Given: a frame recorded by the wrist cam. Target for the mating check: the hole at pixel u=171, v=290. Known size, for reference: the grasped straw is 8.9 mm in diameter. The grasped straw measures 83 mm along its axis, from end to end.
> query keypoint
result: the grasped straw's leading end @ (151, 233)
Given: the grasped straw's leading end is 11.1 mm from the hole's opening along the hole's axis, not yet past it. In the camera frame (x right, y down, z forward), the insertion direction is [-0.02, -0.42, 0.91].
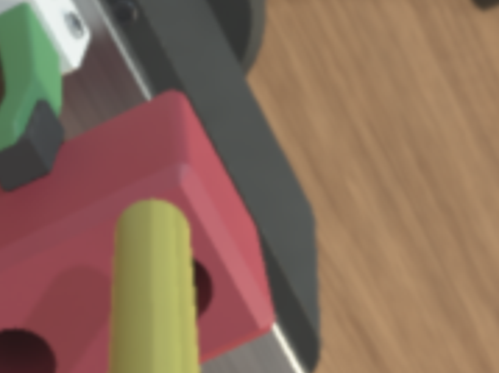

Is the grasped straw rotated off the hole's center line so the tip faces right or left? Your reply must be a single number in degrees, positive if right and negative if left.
1
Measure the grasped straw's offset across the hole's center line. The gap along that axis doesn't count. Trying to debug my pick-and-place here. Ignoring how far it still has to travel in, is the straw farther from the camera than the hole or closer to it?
Closer
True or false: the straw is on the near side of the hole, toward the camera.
True
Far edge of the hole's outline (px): (173, 328)
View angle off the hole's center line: 26 deg
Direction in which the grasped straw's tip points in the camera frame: [0.00, -0.42, 0.91]
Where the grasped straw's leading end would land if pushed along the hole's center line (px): (150, 198)
